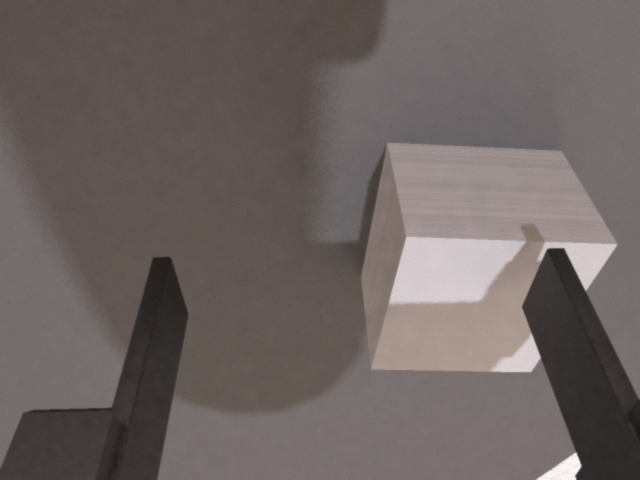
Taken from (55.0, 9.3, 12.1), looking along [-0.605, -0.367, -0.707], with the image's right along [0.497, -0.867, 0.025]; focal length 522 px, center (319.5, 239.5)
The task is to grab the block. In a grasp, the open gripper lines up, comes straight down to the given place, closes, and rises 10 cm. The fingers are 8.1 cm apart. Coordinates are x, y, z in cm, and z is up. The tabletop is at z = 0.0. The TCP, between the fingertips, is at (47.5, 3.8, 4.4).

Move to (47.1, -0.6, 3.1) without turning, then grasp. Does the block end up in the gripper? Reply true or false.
true

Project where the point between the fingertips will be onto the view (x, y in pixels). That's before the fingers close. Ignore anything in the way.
(477, 302)

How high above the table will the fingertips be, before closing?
3.1 cm

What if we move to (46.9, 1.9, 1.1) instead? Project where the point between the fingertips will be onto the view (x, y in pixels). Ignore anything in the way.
(391, 228)

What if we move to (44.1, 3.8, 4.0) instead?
(288, 344)

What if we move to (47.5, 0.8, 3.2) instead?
(447, 282)

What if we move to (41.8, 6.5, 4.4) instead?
(163, 372)

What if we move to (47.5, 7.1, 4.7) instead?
(222, 245)

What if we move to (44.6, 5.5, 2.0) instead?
(244, 259)

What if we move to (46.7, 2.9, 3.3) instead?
(366, 280)
